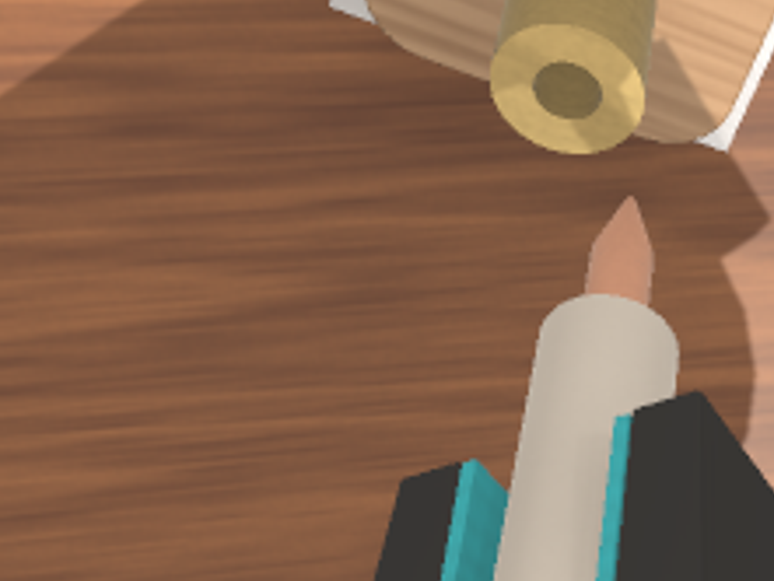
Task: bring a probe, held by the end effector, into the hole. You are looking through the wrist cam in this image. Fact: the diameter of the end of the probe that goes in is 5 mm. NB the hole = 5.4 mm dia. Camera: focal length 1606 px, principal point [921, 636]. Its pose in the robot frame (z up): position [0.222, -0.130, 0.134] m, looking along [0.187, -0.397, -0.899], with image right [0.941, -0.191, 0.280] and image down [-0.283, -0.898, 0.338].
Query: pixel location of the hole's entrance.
[567, 91]
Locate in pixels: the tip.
[630, 200]
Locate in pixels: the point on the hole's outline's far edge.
[564, 118]
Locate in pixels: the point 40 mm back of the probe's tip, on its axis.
[578, 560]
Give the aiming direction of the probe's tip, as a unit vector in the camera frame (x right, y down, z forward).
[-0.03, -0.78, 0.63]
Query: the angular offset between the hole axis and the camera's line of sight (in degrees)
37°
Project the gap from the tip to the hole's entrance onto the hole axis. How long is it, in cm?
0.19 cm
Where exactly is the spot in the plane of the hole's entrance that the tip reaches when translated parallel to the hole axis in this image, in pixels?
[632, 184]
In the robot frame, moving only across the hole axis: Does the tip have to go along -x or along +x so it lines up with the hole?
-x
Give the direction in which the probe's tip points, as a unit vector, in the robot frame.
[0.31, 0.45, -0.84]
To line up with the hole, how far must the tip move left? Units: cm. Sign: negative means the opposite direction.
0.61
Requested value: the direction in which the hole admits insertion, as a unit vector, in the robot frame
[0.32, 0.51, -0.80]
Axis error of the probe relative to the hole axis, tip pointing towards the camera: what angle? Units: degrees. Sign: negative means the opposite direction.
-4
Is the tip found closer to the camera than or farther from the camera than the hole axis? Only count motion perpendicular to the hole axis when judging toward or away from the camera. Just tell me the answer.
Farther
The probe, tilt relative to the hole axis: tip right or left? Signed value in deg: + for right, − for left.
1
